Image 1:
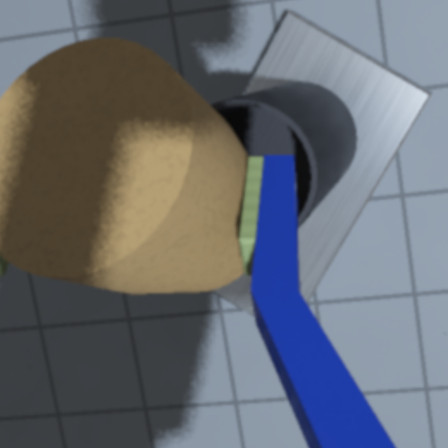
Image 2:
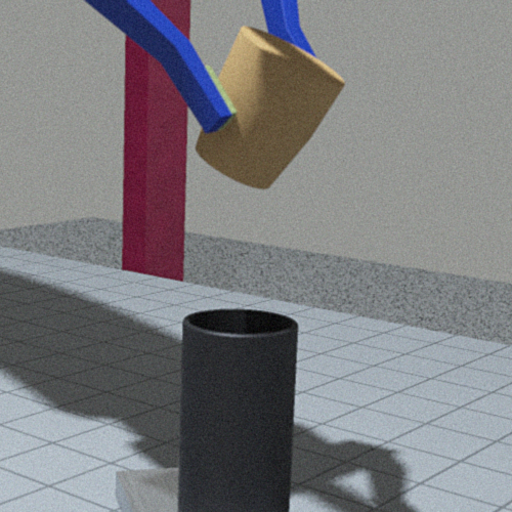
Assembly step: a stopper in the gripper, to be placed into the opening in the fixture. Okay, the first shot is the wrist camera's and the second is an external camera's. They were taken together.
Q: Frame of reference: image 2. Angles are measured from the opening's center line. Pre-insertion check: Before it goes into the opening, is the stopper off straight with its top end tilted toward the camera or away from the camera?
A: Its top end is tilted 12° toward the camera.
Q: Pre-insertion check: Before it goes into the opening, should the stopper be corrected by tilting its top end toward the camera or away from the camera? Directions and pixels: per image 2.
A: Its top end should be tilted 12° away from the camera.
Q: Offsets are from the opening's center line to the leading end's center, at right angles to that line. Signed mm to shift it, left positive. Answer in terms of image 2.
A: -4.2 mm
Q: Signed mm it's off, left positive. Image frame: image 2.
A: 4.2 mm
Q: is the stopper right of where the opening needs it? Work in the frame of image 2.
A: no
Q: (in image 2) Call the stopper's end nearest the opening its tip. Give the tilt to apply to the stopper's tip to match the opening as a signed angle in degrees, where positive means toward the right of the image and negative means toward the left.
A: +26°
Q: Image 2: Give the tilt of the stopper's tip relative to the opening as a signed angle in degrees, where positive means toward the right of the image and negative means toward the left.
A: -26°
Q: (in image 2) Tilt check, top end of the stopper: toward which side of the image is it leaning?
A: Right
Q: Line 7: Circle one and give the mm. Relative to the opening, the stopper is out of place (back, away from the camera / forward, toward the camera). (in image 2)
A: Forward, toward the camera, 4.8 mm
